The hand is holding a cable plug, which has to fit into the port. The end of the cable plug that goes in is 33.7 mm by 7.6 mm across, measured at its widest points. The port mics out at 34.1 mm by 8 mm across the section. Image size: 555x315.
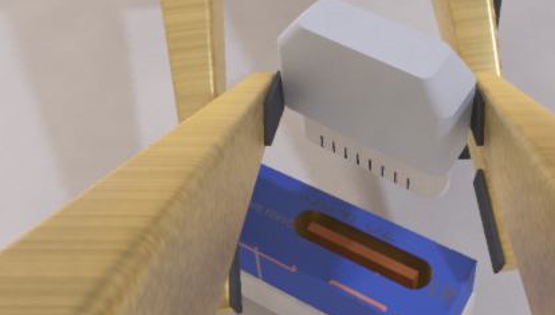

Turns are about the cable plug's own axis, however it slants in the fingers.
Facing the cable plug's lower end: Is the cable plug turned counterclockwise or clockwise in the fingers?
Counterclockwise
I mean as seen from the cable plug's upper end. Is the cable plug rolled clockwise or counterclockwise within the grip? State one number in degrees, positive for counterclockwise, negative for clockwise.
-31
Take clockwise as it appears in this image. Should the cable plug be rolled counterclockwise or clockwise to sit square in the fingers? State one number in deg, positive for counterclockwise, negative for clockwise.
31
